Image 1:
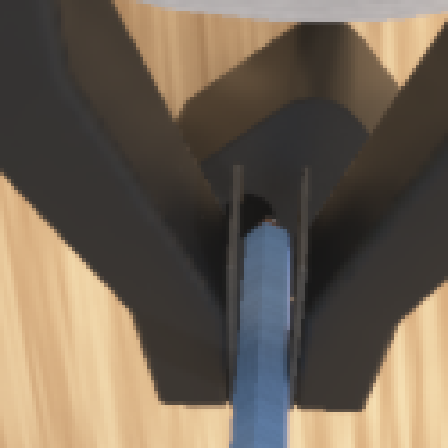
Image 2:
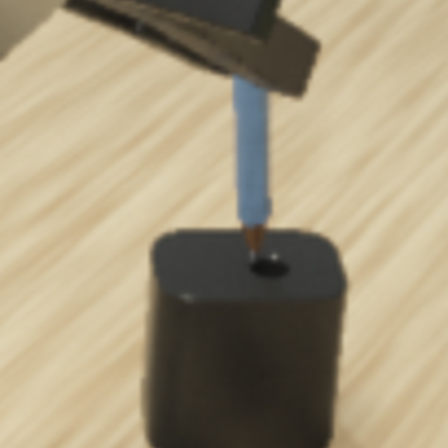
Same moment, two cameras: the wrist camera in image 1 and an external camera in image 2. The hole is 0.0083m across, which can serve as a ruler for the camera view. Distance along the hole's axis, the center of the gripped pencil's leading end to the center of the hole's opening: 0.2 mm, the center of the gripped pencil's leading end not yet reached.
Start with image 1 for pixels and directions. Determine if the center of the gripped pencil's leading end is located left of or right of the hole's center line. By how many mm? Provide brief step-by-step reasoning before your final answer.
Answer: Leading end at [269, 218], hole at [248, 217]
Gap along the axis ≈ 0.2 mm
Pushed straight in, it lands at [269, 217]
Its miss has a component of 21.1 px right
Scale that way ≈ 6.21 px/mm
Offset = 21.1 / 6.21 = 3.4 mm
Final answer: 3.4 mm right
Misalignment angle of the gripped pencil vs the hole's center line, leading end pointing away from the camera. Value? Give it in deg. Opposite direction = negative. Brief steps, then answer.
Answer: If it were straight, the gripped pencil would be seen about 27° from end-on
It's seen about 21° from end-on
Its back end leans 27 - 21 = 6° closer to the camera, so its leading end points farther from the camera
Final answer: 6
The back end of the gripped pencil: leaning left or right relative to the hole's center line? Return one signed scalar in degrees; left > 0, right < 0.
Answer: -2
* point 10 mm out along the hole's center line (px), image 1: [243, 246]
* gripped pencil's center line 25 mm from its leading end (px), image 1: [266, 279]
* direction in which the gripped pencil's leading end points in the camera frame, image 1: [-0.10, -0.44, 0.89]
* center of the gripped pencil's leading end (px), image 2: [255, 261]
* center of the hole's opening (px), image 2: [269, 267]
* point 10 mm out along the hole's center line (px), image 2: [273, 225]
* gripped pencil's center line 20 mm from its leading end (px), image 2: [253, 180]
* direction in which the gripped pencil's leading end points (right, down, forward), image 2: [0.03, 0.90, 0.43]
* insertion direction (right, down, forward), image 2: [-0.06, 0.93, 0.37]
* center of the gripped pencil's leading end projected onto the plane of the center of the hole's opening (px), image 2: [255, 262]
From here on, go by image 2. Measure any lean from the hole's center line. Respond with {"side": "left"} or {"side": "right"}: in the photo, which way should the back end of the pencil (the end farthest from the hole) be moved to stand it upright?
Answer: {"side": "right"}
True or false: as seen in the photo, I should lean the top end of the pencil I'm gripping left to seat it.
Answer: False
